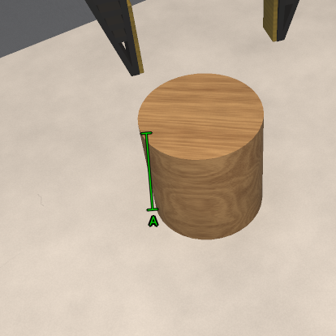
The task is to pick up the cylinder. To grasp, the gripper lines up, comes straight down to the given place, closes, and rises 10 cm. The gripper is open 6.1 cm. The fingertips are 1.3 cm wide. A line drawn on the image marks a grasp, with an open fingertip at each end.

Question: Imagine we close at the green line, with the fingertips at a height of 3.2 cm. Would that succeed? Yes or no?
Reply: No
